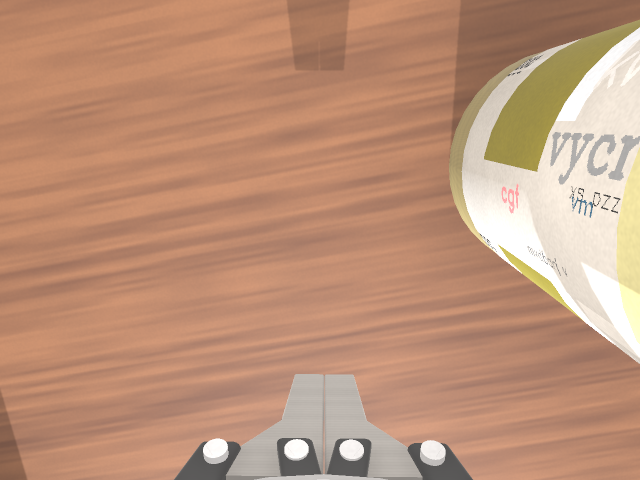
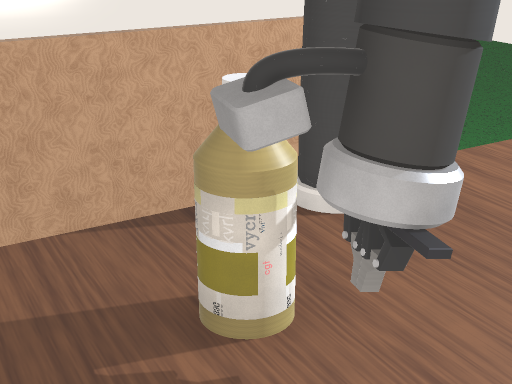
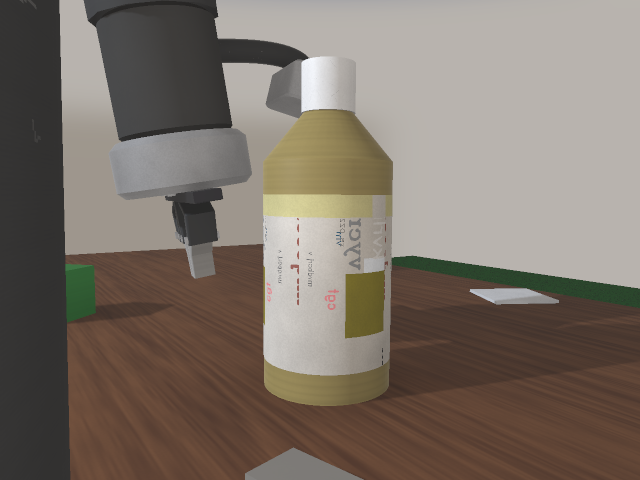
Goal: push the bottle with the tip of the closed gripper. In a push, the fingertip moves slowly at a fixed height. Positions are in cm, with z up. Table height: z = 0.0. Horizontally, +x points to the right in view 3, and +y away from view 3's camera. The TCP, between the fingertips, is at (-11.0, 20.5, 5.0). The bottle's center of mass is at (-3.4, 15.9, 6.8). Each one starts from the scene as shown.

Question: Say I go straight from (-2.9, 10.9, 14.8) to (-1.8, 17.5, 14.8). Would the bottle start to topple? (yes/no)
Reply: yes

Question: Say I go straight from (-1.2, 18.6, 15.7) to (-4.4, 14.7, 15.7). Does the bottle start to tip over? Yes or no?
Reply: Yes

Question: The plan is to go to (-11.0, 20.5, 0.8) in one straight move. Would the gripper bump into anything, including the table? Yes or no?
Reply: No

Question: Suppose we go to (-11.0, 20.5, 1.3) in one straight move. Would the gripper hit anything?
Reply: No

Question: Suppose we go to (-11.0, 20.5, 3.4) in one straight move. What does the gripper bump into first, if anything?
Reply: Nothing
